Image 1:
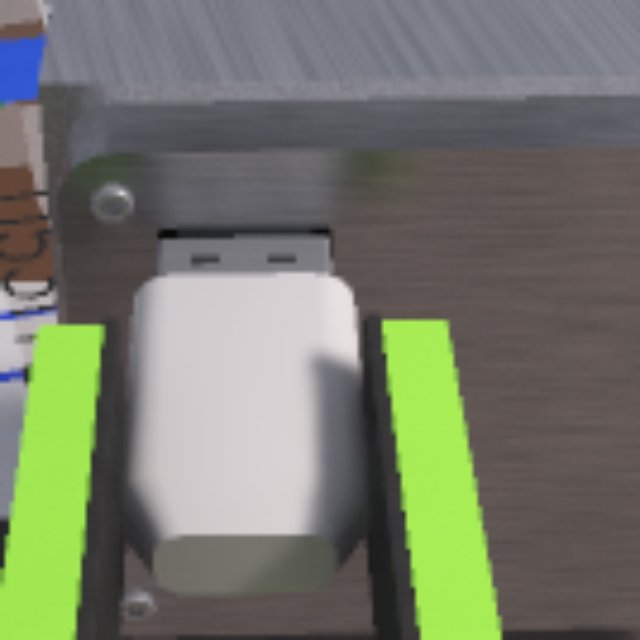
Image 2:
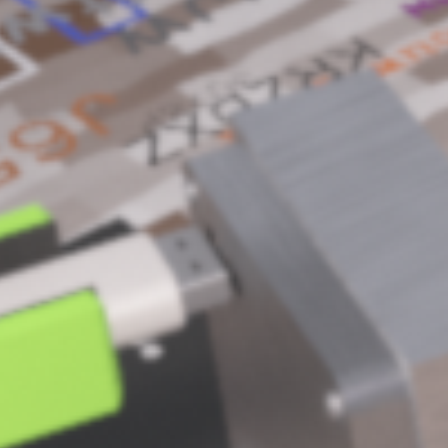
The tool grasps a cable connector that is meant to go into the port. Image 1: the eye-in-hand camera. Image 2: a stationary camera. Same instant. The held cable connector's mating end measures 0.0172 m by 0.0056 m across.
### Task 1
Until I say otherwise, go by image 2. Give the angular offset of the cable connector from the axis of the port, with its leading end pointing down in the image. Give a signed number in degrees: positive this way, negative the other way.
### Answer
0.0
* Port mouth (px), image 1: (244, 252)
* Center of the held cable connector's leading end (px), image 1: (243, 259)
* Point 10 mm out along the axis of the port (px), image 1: (245, 310)
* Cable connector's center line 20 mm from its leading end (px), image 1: (244, 385)
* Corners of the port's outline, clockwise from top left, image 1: (156, 228), (332, 225), (331, 275), (158, 278)
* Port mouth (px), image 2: (223, 260)
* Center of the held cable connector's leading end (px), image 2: (214, 261)
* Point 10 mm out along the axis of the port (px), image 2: (166, 279)
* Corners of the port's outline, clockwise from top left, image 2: (203, 219), (237, 270), (243, 302), (209, 250)
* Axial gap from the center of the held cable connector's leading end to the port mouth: 1.5 mm
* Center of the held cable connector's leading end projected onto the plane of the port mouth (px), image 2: (223, 259)
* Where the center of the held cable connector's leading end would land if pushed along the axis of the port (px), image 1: (243, 250)
